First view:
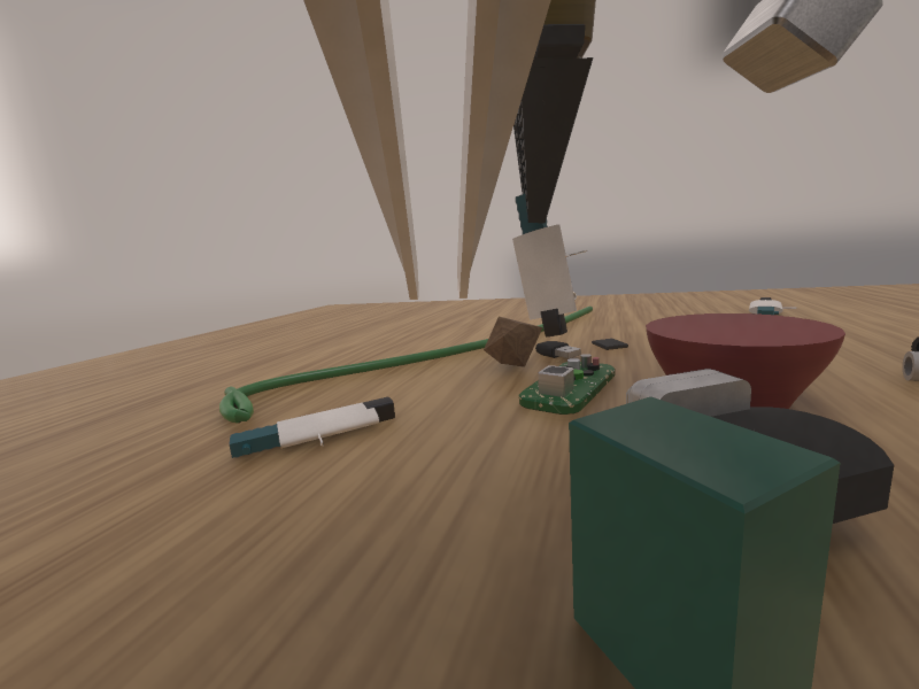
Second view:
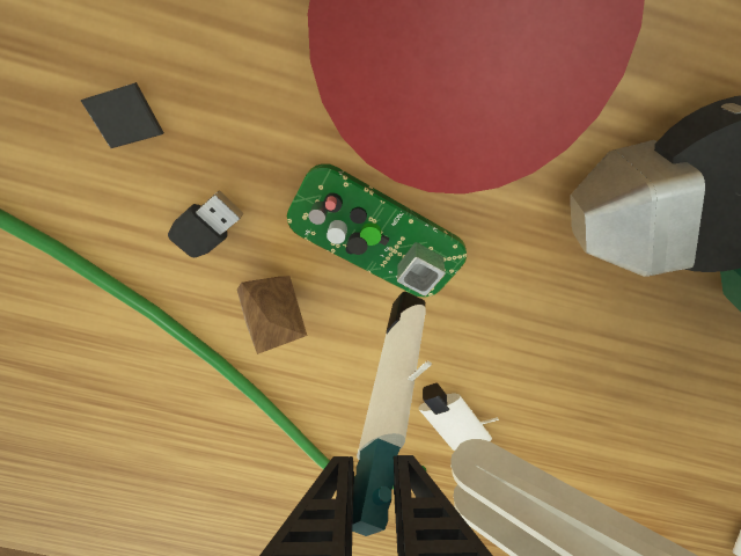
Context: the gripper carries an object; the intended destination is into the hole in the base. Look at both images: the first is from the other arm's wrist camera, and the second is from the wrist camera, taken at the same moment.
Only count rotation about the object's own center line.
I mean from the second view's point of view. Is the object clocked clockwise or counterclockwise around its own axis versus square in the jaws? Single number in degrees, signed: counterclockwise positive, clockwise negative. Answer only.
-25
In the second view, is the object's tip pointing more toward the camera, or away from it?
away
